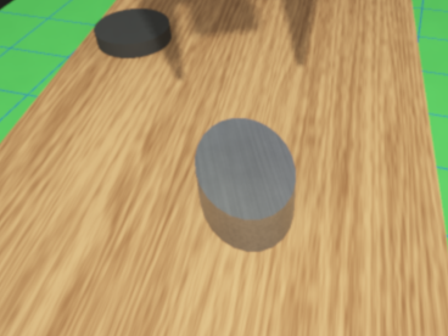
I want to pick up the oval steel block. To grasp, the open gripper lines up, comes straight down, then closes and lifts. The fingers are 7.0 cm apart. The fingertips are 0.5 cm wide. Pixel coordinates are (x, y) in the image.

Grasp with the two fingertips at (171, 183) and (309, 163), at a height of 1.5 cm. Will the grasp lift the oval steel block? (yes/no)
yes
